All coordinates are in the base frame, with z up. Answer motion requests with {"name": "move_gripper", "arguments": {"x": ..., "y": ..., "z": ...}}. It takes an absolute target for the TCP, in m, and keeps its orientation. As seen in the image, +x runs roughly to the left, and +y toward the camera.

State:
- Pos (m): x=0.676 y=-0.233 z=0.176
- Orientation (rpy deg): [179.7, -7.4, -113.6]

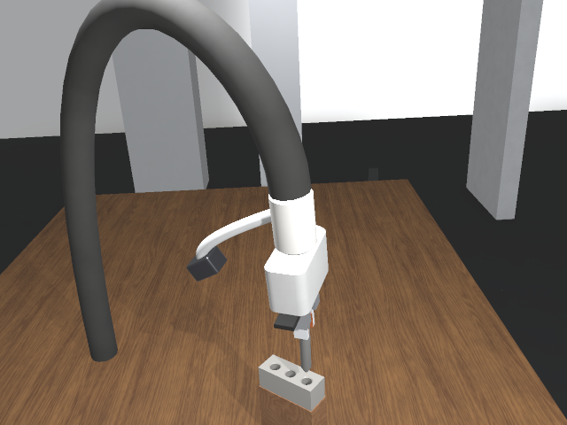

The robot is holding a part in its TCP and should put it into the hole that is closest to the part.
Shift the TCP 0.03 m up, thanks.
{"name": "move_gripper", "arguments": {"x": 0.676, "y": -0.233, "z": 0.206}}
